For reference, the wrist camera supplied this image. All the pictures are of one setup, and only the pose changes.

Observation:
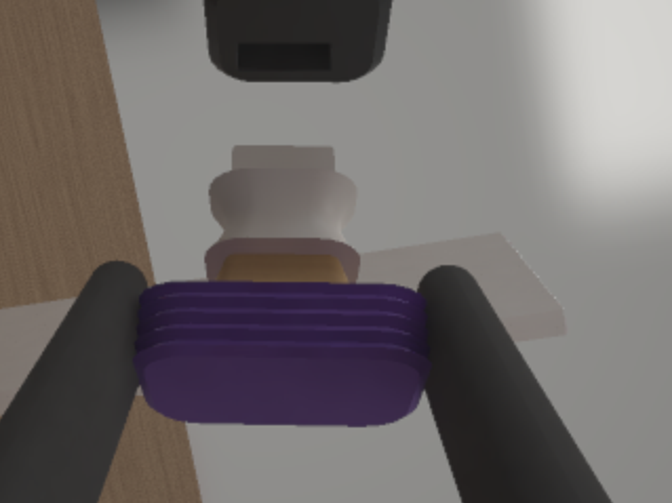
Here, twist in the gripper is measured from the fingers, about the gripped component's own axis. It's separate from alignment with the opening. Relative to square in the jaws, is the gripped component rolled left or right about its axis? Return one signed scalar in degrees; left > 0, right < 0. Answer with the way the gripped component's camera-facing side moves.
0

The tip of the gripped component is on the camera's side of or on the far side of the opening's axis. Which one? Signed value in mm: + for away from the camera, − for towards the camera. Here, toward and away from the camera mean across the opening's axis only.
0

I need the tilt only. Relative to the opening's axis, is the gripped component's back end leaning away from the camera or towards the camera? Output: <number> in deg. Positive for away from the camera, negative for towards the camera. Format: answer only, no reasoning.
0

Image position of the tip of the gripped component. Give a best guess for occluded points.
(283, 157)

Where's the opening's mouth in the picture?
(284, 57)

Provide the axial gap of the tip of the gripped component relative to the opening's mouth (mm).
23 mm

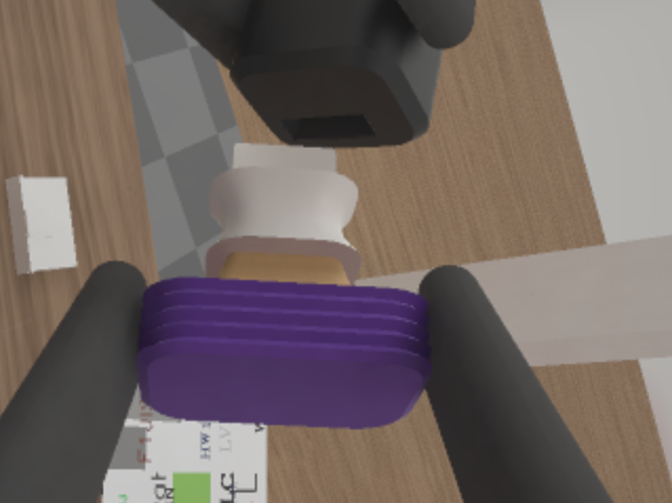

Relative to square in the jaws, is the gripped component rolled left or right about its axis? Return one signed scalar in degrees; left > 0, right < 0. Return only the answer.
-5

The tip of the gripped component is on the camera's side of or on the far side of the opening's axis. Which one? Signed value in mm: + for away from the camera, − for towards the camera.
-10

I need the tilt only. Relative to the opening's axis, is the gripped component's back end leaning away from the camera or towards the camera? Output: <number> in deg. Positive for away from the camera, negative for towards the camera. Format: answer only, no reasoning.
-8

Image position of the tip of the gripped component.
(283, 157)

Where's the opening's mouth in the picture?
(326, 128)

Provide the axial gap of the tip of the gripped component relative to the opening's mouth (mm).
14 mm

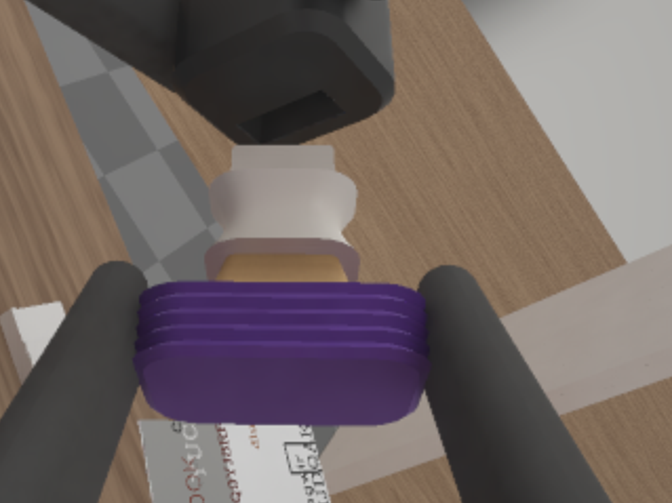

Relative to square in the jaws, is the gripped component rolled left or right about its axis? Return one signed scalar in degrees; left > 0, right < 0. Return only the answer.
1

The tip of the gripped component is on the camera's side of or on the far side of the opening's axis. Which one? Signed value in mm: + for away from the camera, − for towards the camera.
2

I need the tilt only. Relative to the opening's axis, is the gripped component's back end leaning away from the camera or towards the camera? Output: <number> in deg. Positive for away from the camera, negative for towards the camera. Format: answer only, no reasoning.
0

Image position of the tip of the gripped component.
(283, 157)

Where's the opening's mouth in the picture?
(290, 119)

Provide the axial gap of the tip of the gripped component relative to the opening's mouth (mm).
7 mm
